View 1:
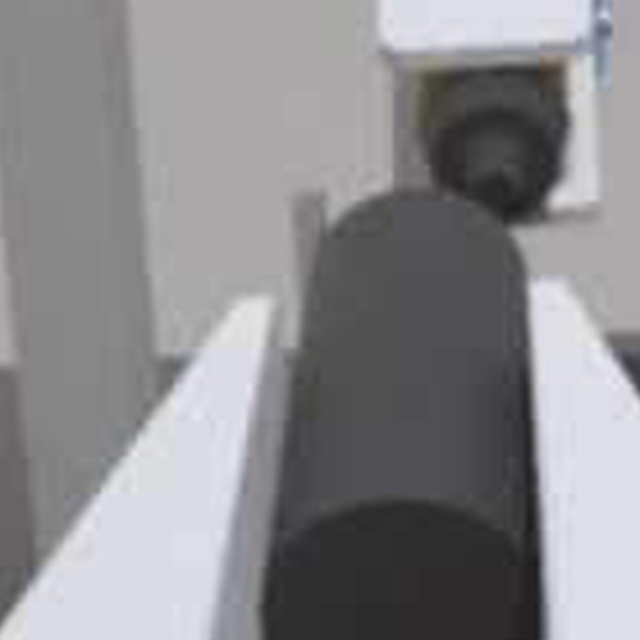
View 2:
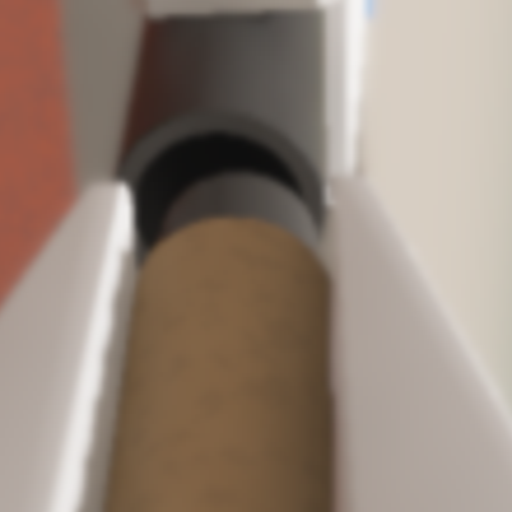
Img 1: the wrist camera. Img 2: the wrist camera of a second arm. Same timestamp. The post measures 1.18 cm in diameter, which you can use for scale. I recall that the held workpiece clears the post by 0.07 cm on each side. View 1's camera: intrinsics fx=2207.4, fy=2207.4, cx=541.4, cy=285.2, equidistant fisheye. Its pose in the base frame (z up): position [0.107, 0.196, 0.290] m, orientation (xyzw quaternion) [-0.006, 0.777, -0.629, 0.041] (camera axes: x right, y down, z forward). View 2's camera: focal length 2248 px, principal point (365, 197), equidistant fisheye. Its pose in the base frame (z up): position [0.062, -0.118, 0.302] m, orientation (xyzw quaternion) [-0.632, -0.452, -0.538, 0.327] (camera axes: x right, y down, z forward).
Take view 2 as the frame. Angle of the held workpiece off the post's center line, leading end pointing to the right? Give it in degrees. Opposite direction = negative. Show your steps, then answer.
Leading end at (218, 209)
30 mm back along its center line: (231, 54)
If it were straight, that would be at (231, 54)
The difference has a component of 0.0 px to the left
At about 11.28 px/mm, that's 0.0 / 11.28 = 0.0 mm
Its rear end leans asin(0.0 / 30) = 0° that way
So: 0
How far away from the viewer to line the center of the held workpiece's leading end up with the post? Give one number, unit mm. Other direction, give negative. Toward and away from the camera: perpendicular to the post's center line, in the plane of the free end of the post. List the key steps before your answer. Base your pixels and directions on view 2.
View 2: leading end at (218, 209), post at (241, 206)
View 1: leading end at (418, 287), post at (495, 192)
Let g be the gap along the axis, d the offset away from view 2's camera, and s the offset to the right in view 2
s ≈ -1.7 mm
In view 2 it looks -0.3 mm out along the axis: 0.46 g - 0.89 d - 0.01 s = -0.3
In view 1 it looks -6.0 mm across the axis (right is positive): -0.99 d - 0.16 s = -6.0
Solving: g = 11.6 mm, d = 6.3 mm
So: -6.3
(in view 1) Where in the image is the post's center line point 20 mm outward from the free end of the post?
(497, 302)
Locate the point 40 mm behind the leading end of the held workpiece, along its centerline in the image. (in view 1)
(404, 577)
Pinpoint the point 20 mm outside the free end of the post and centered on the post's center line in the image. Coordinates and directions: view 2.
(249, 90)
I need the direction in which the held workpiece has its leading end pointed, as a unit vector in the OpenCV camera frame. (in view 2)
[0.02, 0.45, -0.89]
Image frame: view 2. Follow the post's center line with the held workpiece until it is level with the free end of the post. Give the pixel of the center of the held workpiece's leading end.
(212, 282)
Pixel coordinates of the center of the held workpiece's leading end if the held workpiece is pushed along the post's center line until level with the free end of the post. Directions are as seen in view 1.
(421, 225)
